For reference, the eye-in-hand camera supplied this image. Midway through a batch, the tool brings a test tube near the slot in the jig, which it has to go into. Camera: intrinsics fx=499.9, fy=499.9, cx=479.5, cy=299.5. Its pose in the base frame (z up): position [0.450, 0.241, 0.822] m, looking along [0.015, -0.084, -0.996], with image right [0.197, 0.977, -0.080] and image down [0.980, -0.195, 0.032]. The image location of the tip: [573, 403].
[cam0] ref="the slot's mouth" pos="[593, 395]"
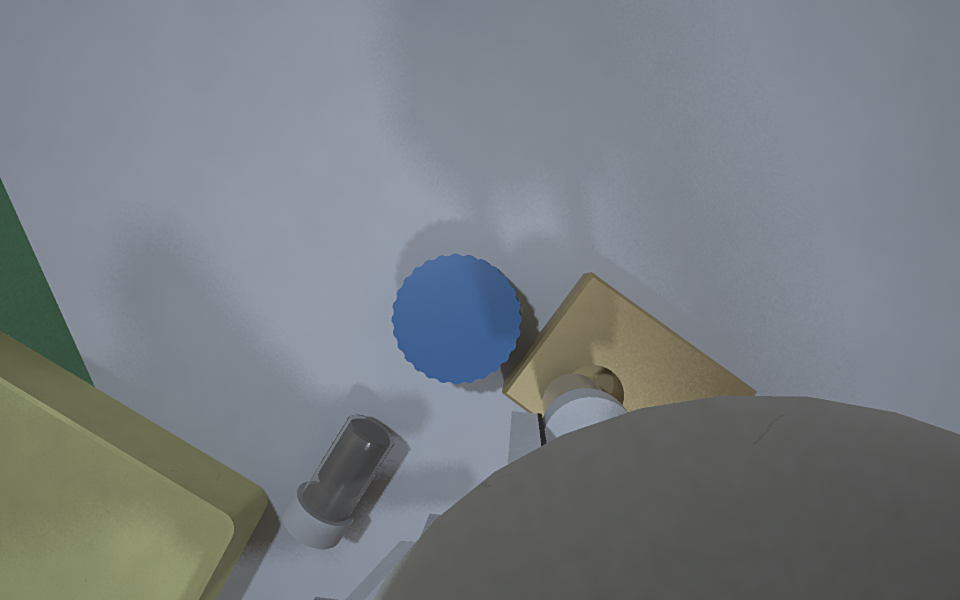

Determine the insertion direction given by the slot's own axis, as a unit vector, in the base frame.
[0.00, 0.00, -1.00]
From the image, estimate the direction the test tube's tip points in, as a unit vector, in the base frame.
[0.00, 0.00, -1.00]
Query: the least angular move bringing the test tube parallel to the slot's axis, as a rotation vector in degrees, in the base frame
[0, 0, 0]
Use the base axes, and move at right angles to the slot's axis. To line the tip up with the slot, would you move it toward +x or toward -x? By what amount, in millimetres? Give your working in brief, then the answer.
Move to the right ≈ 8.6 mm, along [0.20, 0.98, 0.00]
Move toward the bottom of the picture ≈ -2.0 mm, along [0.98, -0.20, 0.00]
x: 8.6 × 0.2 + -2.0 × 0.98 = -0.2 mm
=> 0.2 mm -x
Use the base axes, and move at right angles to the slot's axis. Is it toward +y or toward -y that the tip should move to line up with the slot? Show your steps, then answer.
Move to the right ≈ 8.6 mm, along [0.20, 0.98, 0.00]
Move toward the bottom of the picture ≈ -2.0 mm, along [0.98, -0.20, 0.00]
y: 8.6 × 0.98 + -2.0 × -0.2 = 8.8 mm
=> +y
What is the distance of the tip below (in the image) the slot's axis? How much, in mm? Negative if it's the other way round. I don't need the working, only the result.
2.0
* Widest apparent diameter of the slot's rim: 62 px
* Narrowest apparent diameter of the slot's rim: 60 px
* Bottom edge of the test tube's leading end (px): [572, 430]
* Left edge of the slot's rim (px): [562, 394]
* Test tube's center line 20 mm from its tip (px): [579, 417]
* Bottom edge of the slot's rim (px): [593, 425]
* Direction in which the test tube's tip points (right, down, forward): [0.08, -0.03, 1.00]
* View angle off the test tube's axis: 14°
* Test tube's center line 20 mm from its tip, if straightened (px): [579, 417]
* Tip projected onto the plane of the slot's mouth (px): [571, 399]
